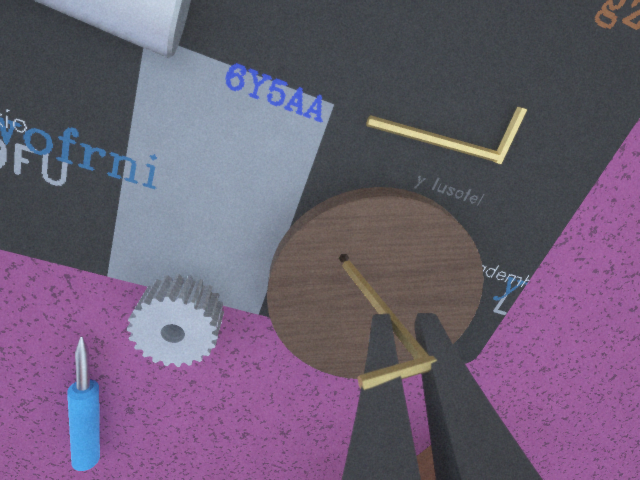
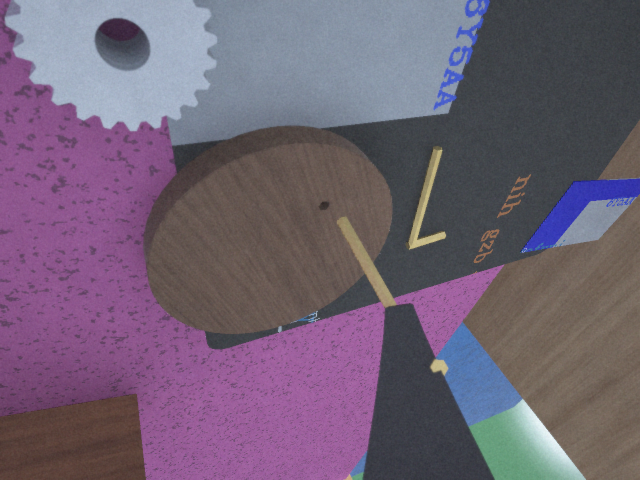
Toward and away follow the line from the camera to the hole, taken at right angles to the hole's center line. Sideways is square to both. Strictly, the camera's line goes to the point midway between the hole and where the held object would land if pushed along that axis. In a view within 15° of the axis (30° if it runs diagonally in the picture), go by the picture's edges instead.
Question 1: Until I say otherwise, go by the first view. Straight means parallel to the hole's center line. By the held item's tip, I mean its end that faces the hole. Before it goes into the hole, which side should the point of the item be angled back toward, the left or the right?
It should be angled back toward the right.
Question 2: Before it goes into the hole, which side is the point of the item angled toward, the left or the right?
It's angled toward the left.
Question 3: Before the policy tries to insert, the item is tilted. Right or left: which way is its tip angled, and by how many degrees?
Left, 15.1 degrees
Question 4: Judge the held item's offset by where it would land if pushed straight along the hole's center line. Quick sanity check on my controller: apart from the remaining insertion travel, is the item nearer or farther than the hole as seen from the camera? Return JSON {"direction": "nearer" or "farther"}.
{"direction": "nearer"}
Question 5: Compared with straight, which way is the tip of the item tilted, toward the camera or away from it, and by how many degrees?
Toward the camera, 4.6°
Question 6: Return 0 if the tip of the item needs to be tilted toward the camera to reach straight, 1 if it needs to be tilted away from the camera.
1
